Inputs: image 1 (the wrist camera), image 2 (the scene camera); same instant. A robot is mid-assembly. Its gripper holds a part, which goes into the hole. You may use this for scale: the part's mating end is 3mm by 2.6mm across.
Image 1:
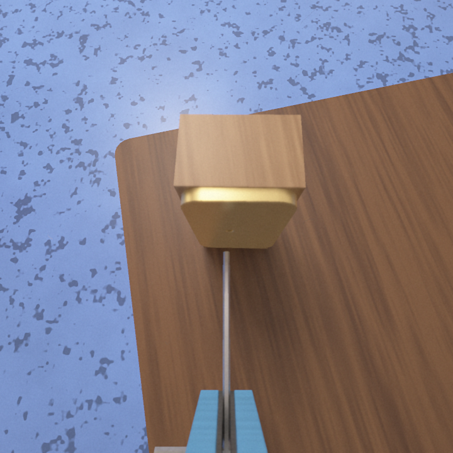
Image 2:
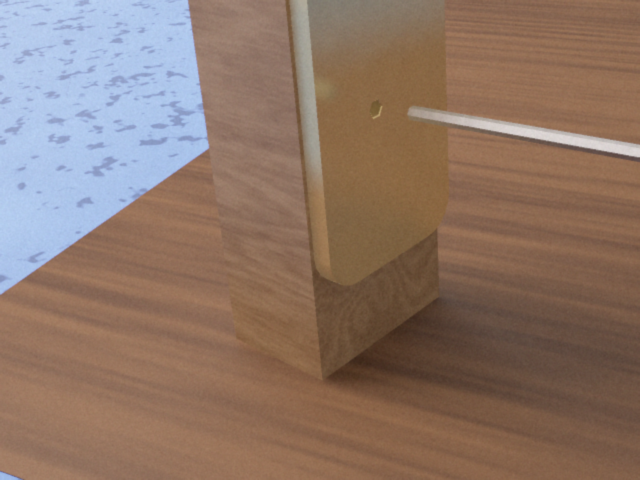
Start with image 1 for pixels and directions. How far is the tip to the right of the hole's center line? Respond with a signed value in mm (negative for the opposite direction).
-1.3
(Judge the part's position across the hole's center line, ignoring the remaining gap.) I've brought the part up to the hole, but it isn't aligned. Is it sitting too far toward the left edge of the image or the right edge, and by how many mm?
The left edge, 1.3 mm
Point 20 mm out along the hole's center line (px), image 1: [228, 272]
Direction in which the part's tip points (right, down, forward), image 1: [0.00, -0.94, 0.33]
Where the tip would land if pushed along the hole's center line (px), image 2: [371, 102]
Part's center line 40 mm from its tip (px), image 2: [587, 144]
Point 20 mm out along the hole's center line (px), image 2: [451, 128]
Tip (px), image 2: [411, 112]
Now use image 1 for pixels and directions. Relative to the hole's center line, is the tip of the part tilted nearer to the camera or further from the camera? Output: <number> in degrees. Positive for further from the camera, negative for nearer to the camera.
3
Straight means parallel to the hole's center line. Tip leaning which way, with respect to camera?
Away from the camera.
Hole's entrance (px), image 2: [375, 109]
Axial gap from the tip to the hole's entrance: 10.6 mm
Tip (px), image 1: [226, 251]
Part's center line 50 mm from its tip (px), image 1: [226, 373]
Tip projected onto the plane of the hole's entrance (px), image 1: [227, 229]
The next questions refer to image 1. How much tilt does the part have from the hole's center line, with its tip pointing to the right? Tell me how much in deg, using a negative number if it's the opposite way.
-1
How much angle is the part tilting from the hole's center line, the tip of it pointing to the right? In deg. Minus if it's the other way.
-1
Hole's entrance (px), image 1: [229, 230]
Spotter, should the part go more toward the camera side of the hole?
No
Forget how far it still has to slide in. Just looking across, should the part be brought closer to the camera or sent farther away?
farther away
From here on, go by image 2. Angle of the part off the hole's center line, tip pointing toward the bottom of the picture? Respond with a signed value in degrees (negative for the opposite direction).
3
